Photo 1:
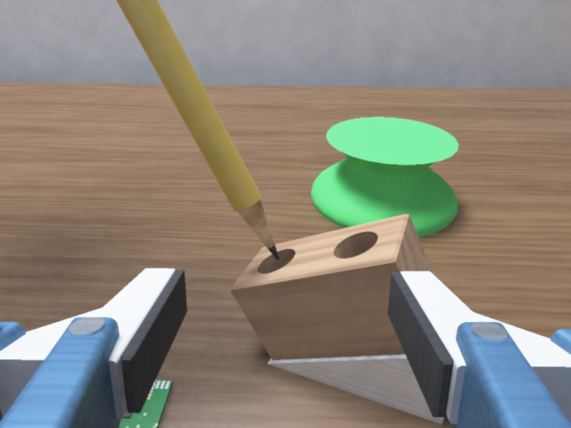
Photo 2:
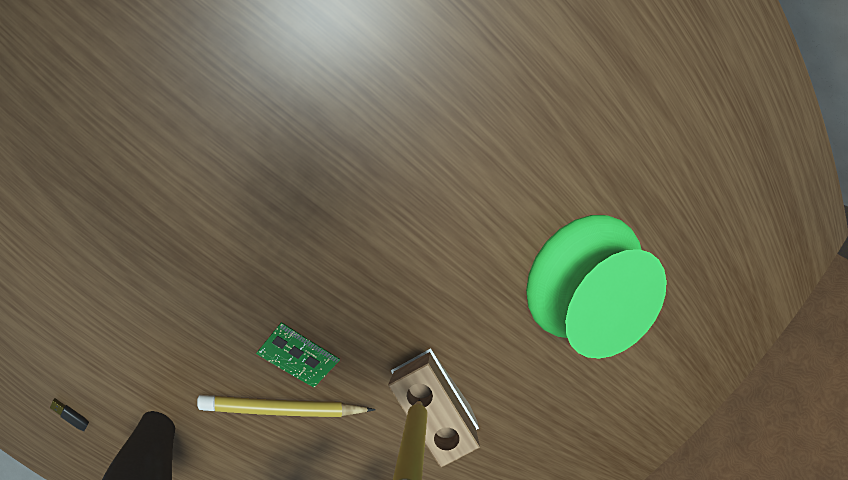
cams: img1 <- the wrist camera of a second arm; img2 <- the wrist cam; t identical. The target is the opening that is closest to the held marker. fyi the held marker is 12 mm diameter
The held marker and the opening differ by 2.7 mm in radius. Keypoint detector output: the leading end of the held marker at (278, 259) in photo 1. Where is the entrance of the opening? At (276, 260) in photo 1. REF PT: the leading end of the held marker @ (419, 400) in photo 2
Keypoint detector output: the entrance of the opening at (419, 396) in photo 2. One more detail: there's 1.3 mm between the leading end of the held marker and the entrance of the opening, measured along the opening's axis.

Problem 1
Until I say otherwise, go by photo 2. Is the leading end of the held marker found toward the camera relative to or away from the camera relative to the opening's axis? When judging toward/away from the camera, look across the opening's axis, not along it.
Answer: Away

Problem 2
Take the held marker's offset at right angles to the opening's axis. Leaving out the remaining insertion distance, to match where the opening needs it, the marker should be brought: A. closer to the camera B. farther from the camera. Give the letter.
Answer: A
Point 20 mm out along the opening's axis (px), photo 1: (254, 220)
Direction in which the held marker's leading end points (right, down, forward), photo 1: [0.44, 0.85, 0.31]
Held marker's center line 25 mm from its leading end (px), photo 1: (249, 207)
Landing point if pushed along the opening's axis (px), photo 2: (419, 399)
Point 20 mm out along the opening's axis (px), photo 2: (418, 405)
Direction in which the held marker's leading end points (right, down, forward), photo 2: [0.01, 0.03, 1.00]
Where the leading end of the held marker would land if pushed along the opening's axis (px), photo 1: (279, 261)
